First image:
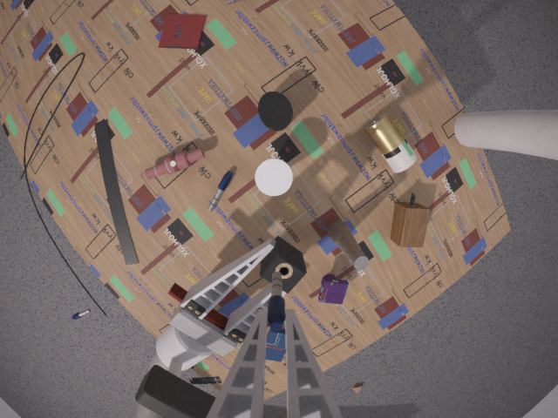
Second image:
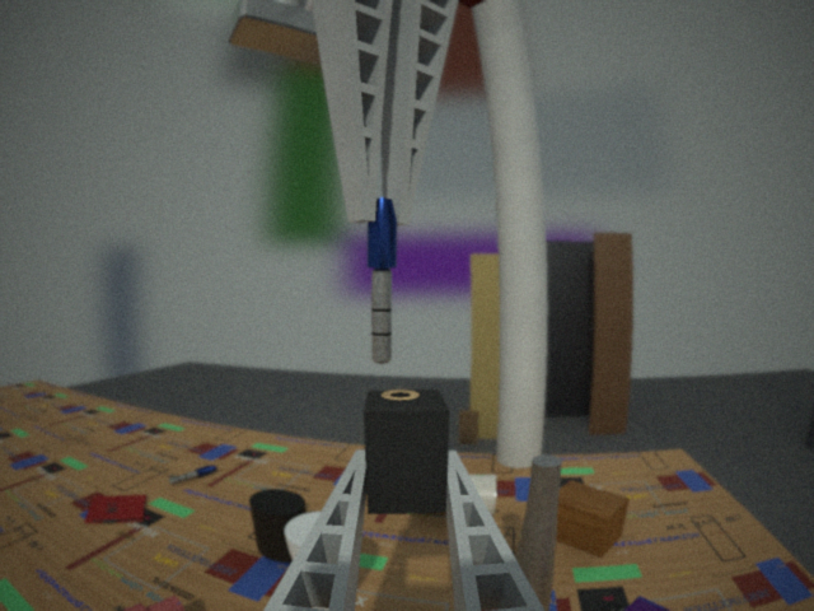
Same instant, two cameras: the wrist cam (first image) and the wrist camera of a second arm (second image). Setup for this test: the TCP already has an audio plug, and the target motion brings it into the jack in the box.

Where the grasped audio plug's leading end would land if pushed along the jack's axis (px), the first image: (276, 267)
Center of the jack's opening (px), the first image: (284, 271)
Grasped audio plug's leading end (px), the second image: (381, 362)
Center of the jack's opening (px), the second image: (400, 394)
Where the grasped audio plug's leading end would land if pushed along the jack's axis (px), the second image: (382, 395)
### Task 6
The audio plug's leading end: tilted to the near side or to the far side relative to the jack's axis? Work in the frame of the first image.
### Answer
Near side
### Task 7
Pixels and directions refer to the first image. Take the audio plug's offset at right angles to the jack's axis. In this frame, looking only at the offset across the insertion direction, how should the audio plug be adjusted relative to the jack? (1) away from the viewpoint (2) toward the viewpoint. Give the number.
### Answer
1
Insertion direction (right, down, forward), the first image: [-0.02, -0.26, 0.96]
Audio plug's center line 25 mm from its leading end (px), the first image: (276, 296)
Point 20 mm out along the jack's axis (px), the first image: (285, 285)
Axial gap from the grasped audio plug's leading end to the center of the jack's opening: 11 mm
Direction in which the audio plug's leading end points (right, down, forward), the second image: [-0.01, 1.00, 0.09]
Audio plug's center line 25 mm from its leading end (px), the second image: (381, 284)
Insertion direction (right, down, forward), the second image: [0.00, 1.00, 0.05]
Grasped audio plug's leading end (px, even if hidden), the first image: (276, 275)
